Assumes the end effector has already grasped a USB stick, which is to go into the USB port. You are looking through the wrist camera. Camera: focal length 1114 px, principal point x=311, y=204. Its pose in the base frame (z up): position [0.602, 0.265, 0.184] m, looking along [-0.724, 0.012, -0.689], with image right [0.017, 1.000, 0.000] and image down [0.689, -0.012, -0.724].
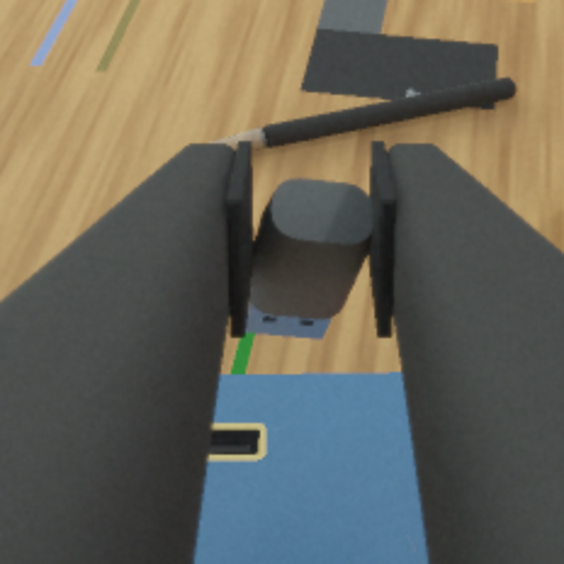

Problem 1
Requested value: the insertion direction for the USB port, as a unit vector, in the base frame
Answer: [0.00, 0.00, -1.00]
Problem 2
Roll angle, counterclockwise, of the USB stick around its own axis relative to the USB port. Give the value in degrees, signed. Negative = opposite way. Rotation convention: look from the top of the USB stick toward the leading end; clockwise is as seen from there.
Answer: -1
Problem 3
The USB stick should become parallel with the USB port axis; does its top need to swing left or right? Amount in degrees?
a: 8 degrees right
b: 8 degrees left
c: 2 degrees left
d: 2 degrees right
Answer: b
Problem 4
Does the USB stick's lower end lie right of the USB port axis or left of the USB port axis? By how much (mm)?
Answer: 10.7 mm right
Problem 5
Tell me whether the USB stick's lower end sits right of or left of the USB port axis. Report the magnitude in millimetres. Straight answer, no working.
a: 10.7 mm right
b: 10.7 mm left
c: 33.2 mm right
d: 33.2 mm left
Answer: a
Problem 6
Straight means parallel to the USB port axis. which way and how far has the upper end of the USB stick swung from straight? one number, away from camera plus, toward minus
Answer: -17°
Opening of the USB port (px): x=221, y=441
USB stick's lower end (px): x=283, y=322
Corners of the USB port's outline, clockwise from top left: x=184, y=429, x=259, y=428, x=259, y=454, x=182, y=455
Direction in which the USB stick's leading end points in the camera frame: [-0.17, 0.49, 0.85]
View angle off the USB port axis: 35 degrees
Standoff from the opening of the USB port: 29.2 mm
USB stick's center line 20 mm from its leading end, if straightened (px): x=280, y=225
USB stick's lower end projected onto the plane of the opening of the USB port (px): x=286, y=438
